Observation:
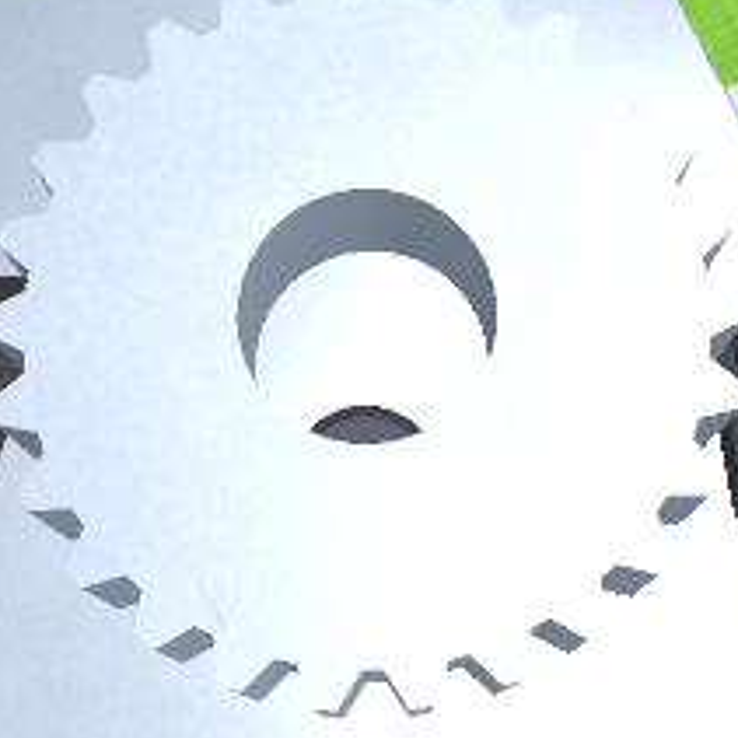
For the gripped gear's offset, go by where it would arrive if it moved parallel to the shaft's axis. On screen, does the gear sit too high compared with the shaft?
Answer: Yes
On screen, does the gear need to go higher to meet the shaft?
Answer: No
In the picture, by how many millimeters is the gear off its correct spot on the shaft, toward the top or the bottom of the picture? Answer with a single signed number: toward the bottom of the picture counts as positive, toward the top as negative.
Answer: -5.4 mm
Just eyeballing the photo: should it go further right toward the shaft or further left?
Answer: It should go further left.
